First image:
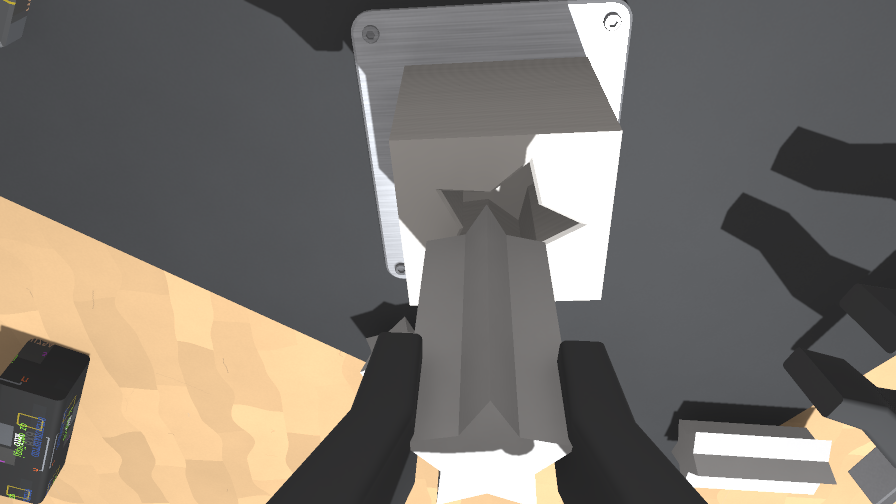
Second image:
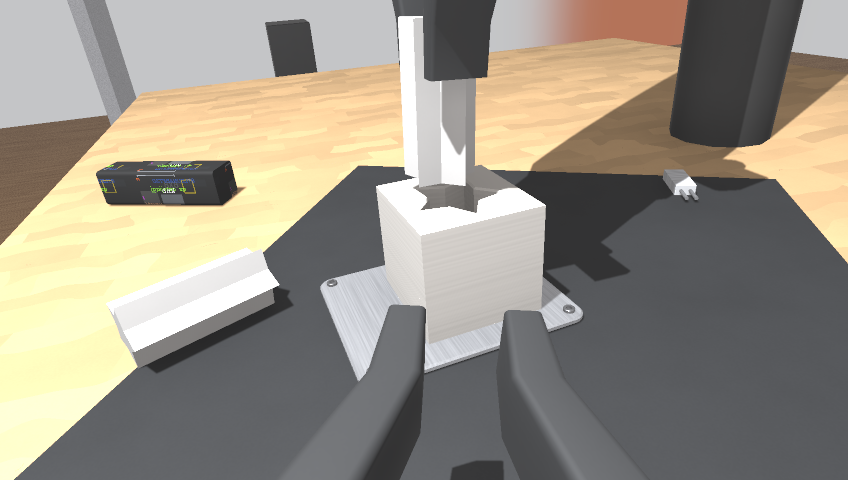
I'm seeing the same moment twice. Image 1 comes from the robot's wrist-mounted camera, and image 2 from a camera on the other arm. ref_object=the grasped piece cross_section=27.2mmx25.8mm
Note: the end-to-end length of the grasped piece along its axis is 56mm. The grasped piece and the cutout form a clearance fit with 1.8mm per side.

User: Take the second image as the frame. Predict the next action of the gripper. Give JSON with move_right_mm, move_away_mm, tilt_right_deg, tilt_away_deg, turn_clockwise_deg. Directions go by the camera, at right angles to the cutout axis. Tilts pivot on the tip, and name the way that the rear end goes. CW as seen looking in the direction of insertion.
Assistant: {"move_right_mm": 5.3, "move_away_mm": -3.0, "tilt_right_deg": -2, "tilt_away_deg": -2, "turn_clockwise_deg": 16}
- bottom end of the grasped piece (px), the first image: (485, 257)
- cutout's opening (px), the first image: (504, 227)
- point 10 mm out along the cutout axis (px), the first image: (507, 253)
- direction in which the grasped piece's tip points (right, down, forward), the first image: [0.04, -0.56, 0.82]
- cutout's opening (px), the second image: (455, 195)
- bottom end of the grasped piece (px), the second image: (440, 176)
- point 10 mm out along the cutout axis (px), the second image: (454, 170)
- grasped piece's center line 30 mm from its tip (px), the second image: (439, 96)
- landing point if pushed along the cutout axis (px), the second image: (441, 192)
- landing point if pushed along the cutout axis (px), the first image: (484, 240)
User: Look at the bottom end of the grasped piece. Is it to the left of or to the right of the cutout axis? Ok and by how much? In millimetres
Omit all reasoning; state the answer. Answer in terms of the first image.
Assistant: left, 5.0 mm
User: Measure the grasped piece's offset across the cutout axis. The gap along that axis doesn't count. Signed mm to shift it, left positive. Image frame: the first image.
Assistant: -5.0 mm
